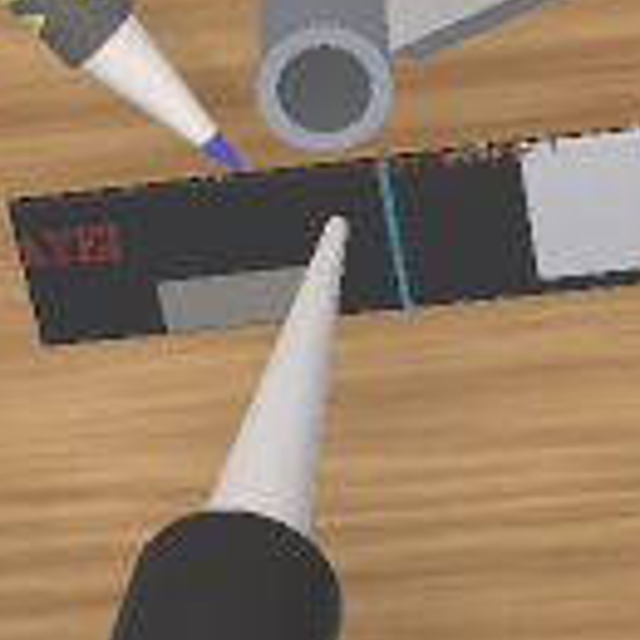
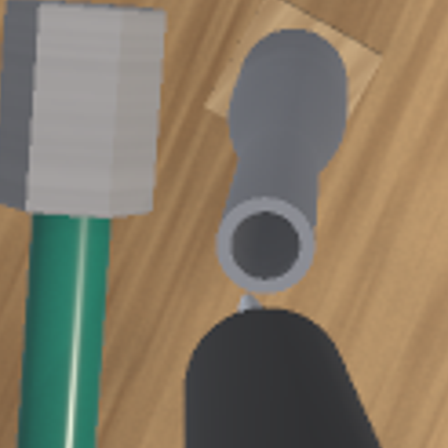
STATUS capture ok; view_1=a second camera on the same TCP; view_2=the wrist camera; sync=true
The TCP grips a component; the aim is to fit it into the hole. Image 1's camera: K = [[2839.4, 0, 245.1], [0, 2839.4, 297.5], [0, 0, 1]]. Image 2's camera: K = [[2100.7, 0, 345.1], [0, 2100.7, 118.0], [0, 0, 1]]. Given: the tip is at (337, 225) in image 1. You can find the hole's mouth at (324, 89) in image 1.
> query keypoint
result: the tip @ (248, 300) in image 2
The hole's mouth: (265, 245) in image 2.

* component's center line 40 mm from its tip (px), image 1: (241, 581)
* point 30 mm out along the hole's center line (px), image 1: (329, 296)
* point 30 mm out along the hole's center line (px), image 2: (251, 328)
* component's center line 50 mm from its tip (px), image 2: (270, 412)
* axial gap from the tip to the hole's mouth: 20 mm
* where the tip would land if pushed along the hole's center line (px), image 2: (257, 248)
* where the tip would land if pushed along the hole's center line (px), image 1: (333, 95)

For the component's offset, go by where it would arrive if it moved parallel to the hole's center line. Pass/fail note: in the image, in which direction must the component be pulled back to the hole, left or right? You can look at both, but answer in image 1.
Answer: Left

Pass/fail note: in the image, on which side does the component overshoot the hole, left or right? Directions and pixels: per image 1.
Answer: Right

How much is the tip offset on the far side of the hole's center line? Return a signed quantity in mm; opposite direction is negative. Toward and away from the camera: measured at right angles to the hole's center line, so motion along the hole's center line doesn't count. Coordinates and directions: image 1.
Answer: 0

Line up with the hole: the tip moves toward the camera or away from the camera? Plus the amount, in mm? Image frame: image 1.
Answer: 0 mm

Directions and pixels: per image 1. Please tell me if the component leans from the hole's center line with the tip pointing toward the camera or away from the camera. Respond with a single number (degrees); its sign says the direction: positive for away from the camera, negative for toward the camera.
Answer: 0

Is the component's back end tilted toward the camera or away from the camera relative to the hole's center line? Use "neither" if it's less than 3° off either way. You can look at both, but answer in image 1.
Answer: neither

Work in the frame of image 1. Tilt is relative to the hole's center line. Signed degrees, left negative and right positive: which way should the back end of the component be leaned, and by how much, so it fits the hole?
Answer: +8°

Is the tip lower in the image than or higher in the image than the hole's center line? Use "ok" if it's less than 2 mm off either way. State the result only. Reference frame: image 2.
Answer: ok

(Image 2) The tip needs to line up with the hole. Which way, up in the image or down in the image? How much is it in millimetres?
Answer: 0 mm
